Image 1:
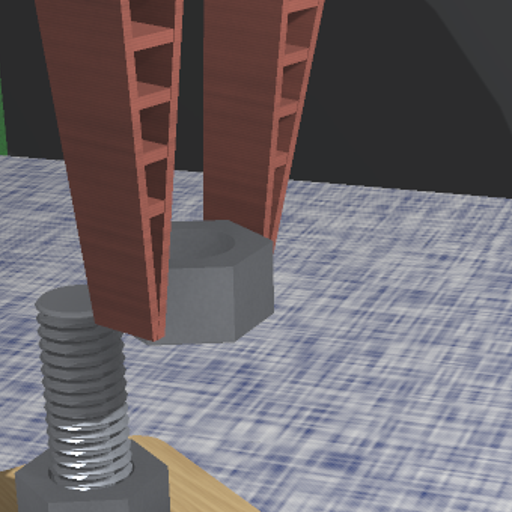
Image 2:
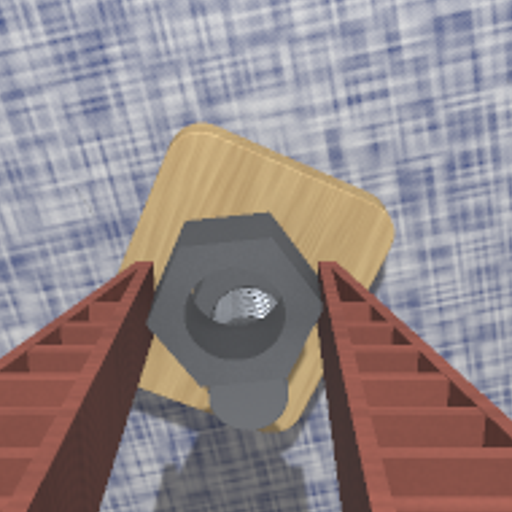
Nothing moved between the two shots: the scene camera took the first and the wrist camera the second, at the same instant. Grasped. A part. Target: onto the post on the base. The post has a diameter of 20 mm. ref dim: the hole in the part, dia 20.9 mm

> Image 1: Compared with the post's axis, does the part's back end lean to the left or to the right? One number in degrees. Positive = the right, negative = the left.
0

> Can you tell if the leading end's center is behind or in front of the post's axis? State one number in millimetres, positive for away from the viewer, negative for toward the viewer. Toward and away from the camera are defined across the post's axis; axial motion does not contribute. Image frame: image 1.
-16.6
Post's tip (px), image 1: [78, 298]
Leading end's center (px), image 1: [190, 317]
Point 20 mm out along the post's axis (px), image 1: [71, 214]
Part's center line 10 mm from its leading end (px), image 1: [188, 274]
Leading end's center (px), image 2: [236, 283]
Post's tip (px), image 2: [248, 397]
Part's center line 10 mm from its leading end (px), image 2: [235, 301]
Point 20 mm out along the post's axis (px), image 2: [249, 445]
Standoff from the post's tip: 0.2 mm
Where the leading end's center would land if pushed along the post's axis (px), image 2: [236, 283]
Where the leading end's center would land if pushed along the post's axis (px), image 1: [190, 318]
